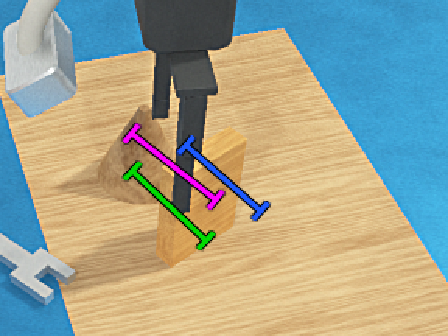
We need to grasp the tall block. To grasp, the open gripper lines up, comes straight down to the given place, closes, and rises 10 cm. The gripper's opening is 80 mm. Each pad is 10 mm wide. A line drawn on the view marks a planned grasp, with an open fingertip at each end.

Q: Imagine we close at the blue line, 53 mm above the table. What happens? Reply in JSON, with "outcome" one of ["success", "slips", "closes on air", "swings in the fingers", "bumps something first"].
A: {"outcome": "success"}
